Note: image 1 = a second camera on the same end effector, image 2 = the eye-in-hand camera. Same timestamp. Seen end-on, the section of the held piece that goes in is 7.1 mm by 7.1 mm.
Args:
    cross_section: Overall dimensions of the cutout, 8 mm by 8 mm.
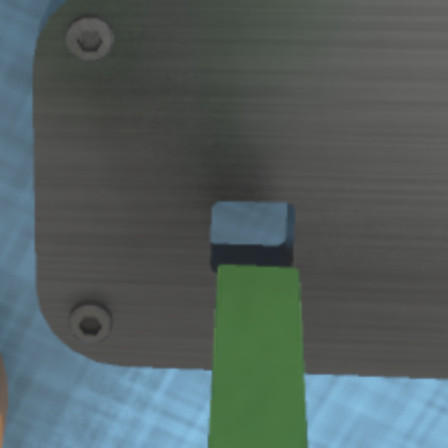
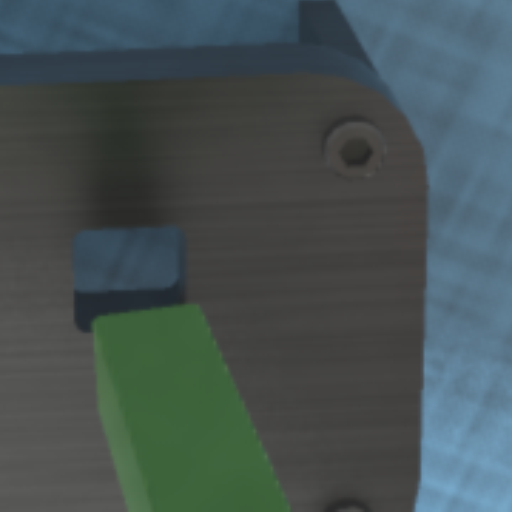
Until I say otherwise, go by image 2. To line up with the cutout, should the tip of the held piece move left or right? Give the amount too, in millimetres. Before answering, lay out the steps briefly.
Leading end at (148, 356), cutout at (129, 280)
Gap along the axis ≈ 10.3 mm
Pushed straight in, it lands at (135, 278)
Its miss has a component of 5.4 px right
Scale that way ≈ 14.18 px/mm
Offset = 5.4 / 14.18 = 0.4 mm
Answer: 0.4 mm left
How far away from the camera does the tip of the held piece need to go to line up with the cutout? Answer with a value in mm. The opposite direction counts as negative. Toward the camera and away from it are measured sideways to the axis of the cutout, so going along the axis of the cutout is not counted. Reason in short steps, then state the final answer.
Image 2: leading end at (148, 356), cutout at (129, 280)
Image 1: leading end at (258, 297), cutout at (252, 238)
Let g be the gap along the axis, d the offset away from image 2's camera, and s the offset to the right in image 2
s ≈ 0.4 mm
In image 2 it looks 4.9 mm out along the axis: 0.48 g + 0.88 d = 4.9
In image 1 it looks 5.1 mm out along the axis: 0.5 g - 0.86 d - 0.05 s = 5.1
Solving: g = 10.2 mm, d = 0.0 mm
Answer: 0.0
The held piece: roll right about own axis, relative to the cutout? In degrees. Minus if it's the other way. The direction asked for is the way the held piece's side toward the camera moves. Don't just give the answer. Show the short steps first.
Across its leading end, its midline runs from (102, 362) to (194, 349)
Matched to the cutout, that would run from (101, 360) to (194, 351)
So it's rolled about 2° left
Answer: -2
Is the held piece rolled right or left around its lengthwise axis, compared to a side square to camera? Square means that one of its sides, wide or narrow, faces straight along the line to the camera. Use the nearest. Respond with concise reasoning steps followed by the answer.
Across its leading end, its midline runs from (102, 362) to (194, 349)
Square to the camera, that would run from (104, 373) to (191, 339)
So it's rolled about 15° right
Answer: right
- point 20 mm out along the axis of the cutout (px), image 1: (274, 362)
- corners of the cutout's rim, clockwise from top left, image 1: (212, 200), (295, 203), (292, 276), (209, 273)
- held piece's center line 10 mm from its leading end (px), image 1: (258, 367)
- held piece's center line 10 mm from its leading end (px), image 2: (178, 439)
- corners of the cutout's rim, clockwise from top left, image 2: (72, 231), (185, 225), (186, 328), (74, 333)
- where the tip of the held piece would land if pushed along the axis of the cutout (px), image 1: (248, 239)
